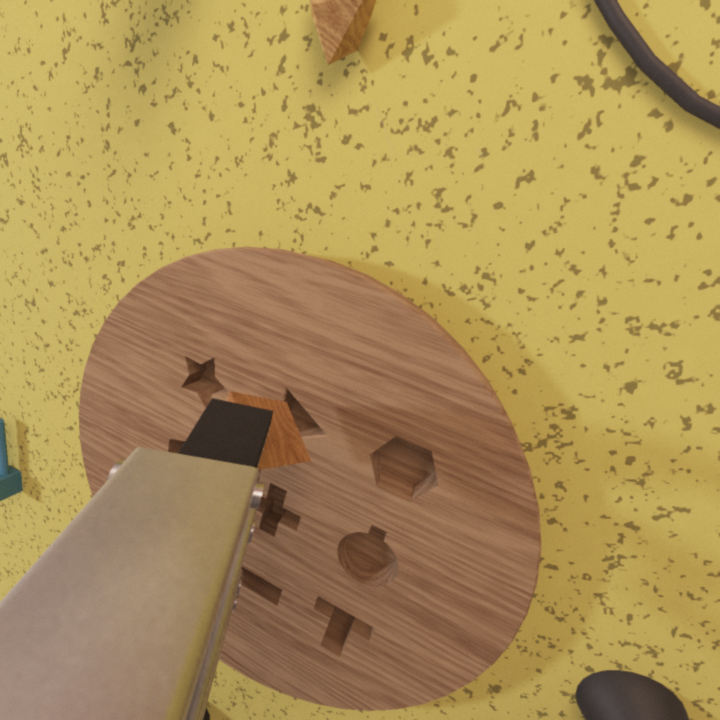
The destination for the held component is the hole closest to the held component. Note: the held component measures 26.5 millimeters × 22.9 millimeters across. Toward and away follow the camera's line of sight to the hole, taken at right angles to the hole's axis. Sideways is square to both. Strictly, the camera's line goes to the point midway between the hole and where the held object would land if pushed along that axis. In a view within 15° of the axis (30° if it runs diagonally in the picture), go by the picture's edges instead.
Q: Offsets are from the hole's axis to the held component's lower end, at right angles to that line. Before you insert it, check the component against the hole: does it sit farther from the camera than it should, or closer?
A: Closer
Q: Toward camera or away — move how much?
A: 2 mm away from the camera.
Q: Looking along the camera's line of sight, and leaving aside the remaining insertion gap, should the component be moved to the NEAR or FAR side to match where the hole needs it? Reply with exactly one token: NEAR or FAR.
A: FAR
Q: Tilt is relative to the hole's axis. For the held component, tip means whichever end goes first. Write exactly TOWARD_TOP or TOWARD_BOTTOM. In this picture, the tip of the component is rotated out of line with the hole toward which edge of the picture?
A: TOWARD_BOTTOM
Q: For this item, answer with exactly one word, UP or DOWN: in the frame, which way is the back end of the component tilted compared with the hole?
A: UP
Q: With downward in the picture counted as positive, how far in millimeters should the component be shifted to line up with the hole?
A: -3 mm
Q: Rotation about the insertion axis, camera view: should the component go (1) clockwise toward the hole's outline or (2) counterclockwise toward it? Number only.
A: 2
